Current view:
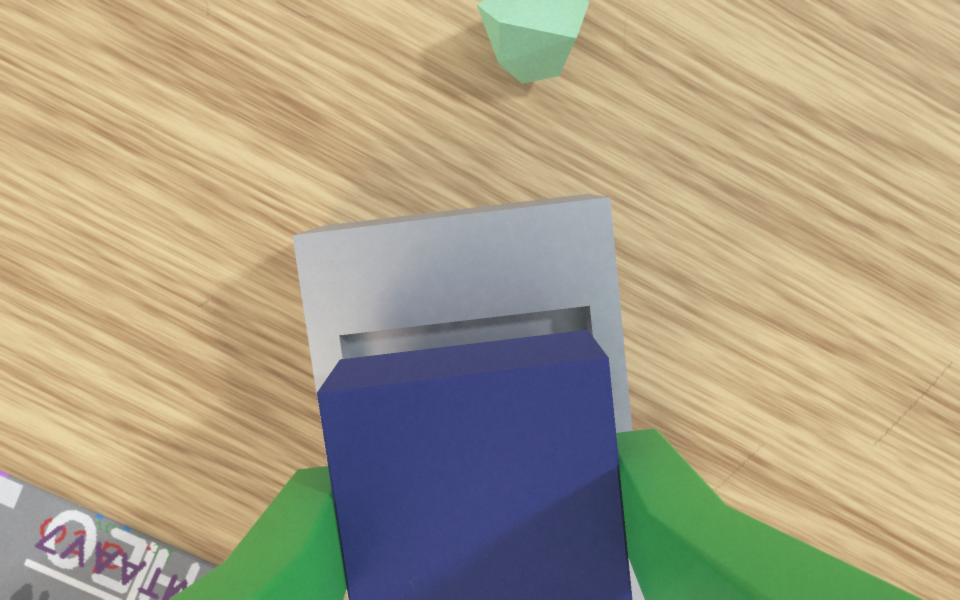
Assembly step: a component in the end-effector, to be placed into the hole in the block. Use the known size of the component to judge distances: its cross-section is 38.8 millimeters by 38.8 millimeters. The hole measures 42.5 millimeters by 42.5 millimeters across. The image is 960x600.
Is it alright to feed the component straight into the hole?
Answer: Yes. It's lined up and straight, so push it straight in.
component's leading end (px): (478, 462)
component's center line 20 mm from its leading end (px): (480, 513)
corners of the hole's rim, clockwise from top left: (339, 335), (589, 305), (613, 543), (373, 570)
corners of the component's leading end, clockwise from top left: (340, 358), (587, 329), (611, 561), (374, 589)
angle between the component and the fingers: 1 degree
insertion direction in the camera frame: [0.00, -0.15, 0.99]
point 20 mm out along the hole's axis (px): (479, 484)
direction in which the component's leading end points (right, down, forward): [-0.01, -0.15, 0.99]
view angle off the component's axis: 20 degrees
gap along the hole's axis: 10.6 mm
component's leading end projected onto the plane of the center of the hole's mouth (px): (478, 441)
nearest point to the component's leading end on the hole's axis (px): (479, 462)
